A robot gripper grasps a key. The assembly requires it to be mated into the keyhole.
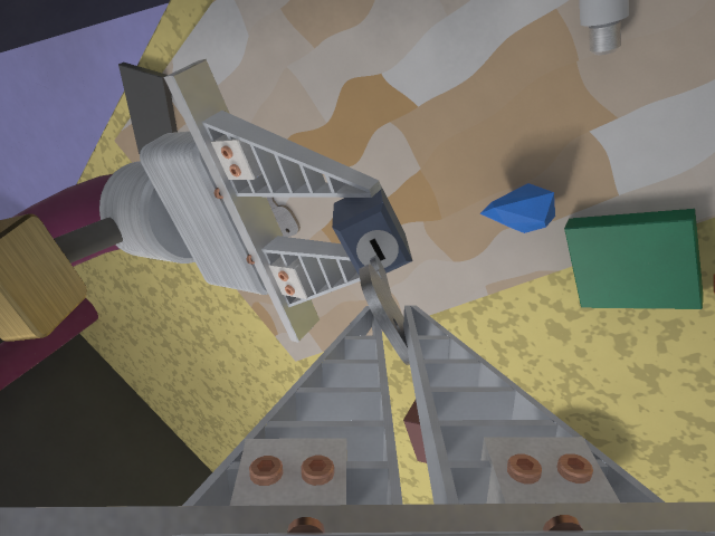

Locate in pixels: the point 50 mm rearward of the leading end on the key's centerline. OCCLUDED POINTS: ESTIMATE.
[393, 335]
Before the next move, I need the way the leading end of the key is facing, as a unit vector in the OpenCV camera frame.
[-0.05, -0.39, 0.92]
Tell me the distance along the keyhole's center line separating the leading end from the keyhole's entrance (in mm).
5.6 mm
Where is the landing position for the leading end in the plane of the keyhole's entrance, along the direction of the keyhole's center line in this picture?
[375, 253]
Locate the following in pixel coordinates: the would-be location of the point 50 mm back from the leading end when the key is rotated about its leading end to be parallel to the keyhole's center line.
[385, 338]
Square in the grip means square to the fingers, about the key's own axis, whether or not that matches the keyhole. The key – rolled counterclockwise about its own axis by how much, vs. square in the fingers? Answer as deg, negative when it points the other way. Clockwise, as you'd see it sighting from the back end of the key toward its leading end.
30
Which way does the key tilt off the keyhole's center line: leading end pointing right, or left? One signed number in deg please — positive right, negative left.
-2
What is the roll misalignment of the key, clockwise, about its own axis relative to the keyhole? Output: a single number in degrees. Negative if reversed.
-3
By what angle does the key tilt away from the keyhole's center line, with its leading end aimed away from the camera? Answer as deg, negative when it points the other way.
1
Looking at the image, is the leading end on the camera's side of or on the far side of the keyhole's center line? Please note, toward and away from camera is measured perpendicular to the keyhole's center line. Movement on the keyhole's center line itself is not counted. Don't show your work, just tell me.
Far side
